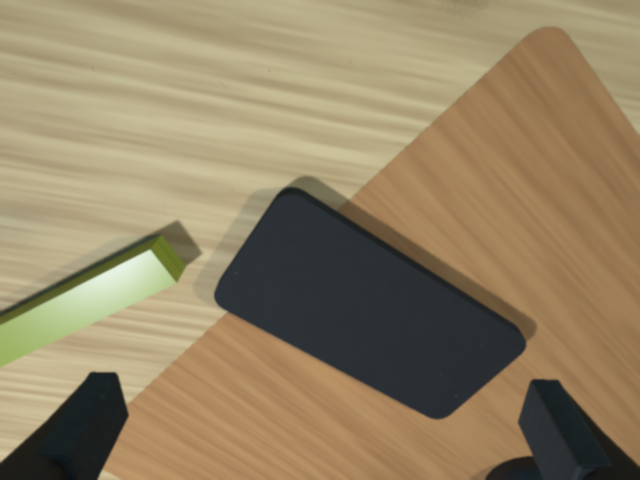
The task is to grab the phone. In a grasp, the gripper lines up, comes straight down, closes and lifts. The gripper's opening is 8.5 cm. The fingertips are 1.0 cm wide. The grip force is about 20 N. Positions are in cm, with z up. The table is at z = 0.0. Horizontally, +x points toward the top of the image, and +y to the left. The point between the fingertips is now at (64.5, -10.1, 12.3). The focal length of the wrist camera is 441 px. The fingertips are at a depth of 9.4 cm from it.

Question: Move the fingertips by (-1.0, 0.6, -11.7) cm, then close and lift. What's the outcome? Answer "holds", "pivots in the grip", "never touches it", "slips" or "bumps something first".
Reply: slips

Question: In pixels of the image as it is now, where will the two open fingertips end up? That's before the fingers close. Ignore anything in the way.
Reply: (219, 214) and (404, 216)

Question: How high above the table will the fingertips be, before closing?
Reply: 0.6 cm

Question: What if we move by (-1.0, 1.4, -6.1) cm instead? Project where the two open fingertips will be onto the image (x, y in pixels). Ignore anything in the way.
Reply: (162, 279) and (406, 283)

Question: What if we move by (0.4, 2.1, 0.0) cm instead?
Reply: (21, 378) and (425, 384)

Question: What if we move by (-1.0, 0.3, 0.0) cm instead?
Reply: (121, 427) and (500, 434)

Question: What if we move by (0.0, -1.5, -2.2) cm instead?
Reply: (218, 328) and (547, 333)

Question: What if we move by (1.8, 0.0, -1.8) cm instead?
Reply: (140, 276) and (508, 281)

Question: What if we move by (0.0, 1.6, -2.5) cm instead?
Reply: (103, 321) and (425, 326)
